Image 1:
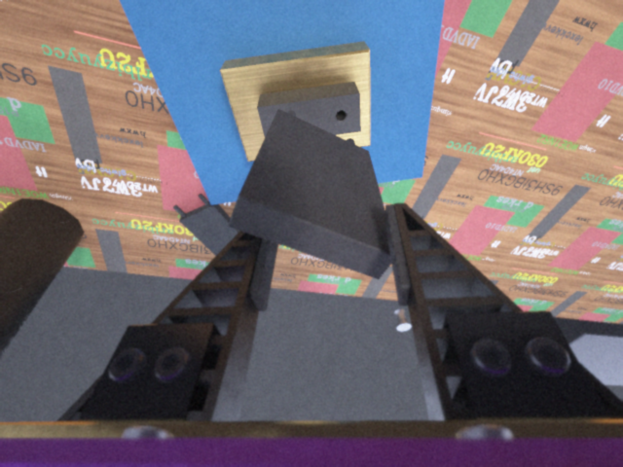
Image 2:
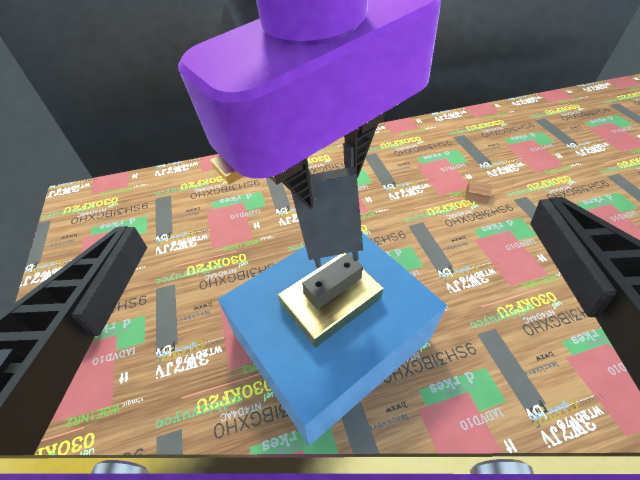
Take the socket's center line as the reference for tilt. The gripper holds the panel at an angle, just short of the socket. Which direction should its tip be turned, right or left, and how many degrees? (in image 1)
Left, 4 degrees
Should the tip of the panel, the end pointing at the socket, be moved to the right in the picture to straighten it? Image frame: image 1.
No
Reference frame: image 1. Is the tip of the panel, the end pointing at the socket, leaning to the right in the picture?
Yes
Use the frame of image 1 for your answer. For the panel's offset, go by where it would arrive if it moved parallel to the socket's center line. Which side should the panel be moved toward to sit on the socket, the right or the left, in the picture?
left
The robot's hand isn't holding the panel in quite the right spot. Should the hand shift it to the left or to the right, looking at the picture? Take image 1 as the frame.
It should shift it to the left.
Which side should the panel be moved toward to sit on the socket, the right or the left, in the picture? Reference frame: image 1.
left
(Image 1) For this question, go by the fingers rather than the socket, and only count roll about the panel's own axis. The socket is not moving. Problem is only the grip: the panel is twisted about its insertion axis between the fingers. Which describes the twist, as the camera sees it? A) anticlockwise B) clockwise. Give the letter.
B
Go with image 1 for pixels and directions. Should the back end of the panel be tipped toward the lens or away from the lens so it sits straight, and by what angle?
Away from the lens, 7°
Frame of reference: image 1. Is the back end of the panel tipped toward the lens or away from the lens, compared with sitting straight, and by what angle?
Toward the lens, 7°
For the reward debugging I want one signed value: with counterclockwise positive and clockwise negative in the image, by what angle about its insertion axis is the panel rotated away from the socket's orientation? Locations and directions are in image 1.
-31°
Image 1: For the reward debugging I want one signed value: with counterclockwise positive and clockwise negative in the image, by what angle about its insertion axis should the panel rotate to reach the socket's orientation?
31°
